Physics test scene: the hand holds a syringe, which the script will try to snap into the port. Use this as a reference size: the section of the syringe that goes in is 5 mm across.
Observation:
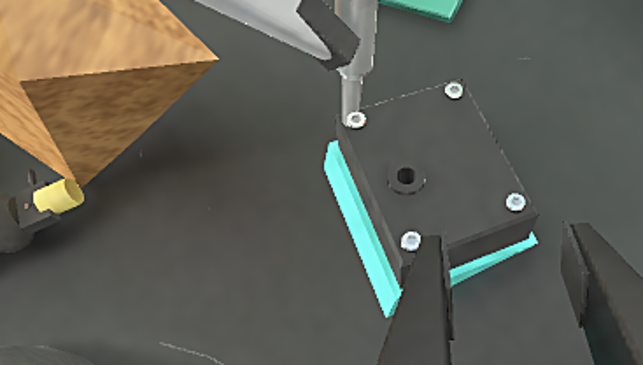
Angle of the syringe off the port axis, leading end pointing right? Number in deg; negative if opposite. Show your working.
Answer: Leading end at (350, 122)
30 mm back along its center line: (355, 17)
If it were straight, that would be at (341, 41)
The difference has a component of 14.5 px right
At about 4.59 px/mm, that's 14.5 / 4.59 = 3.2 mm
Its rear end leans asin(3.2 / 30) = 6° that way, so its leading end points left
Answer: -6
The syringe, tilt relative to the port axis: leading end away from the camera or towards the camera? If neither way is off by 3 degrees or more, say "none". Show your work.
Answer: If it were straight, the syringe would be seen about 36° from end-on
It's seen about 52° from end-on
Its rear end leans 52 - 36 = 16° away from the camera, so its leading end points towards the camera
Answer: Towards
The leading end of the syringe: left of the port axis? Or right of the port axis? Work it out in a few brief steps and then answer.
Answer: Leading end at (350, 122), port at (406, 175)
Gap along the axis ≈ 26.1 mm
Pushed straight in, it lands at (355, 174)
Its miss has a component of 50.4 px left
Scale that way ≈ 3.41 px/mm
Offset = 50.4 / 3.41 = 14.8 mm
Answer: Left
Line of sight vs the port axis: 31 degrees
